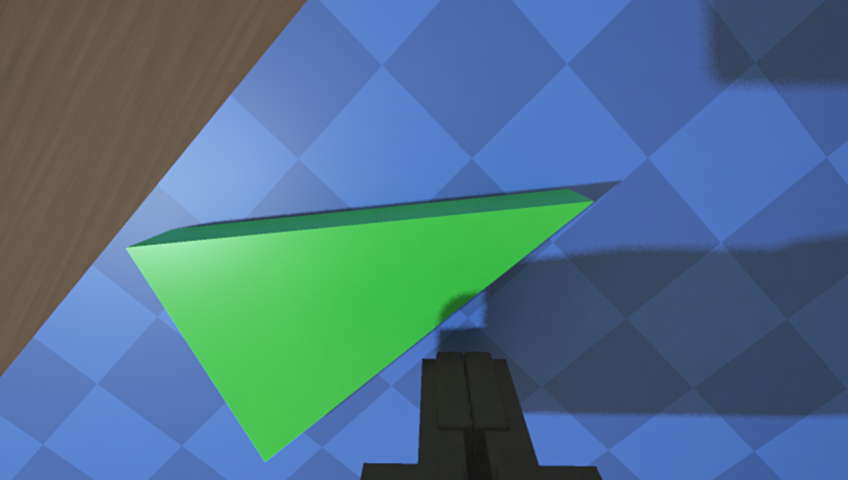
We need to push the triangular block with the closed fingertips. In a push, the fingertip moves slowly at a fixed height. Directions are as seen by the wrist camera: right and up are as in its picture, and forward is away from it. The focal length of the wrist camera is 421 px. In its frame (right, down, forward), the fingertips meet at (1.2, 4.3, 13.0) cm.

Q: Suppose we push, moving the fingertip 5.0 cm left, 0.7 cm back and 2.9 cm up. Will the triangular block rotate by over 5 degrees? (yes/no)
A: no

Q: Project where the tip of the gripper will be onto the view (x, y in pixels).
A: (294, 288)

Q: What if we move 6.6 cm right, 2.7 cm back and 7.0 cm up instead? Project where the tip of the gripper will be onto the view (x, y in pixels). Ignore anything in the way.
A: (743, 132)

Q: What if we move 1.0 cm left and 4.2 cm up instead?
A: (428, 244)
